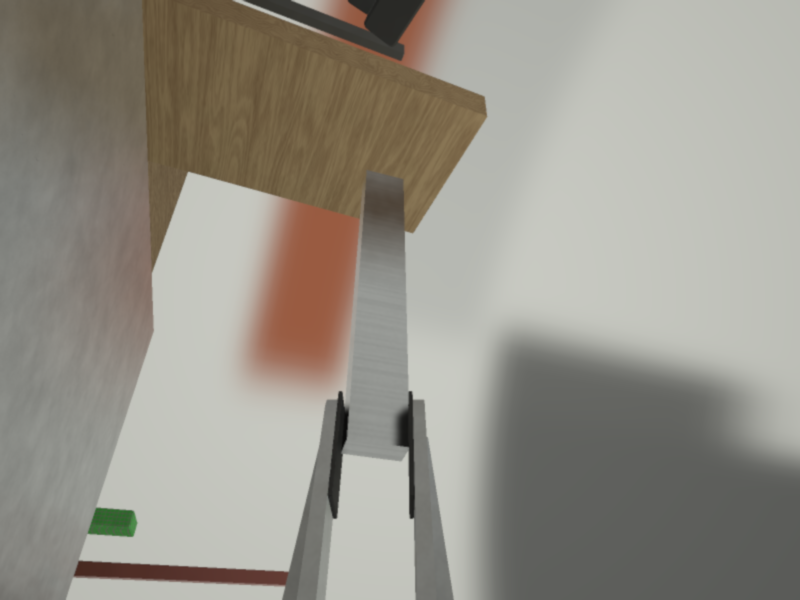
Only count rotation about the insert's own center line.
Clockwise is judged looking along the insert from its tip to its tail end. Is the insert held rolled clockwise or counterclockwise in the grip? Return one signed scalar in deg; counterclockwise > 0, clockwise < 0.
16.2
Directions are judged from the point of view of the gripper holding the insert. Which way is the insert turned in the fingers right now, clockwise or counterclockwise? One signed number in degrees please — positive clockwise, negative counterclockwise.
16.2
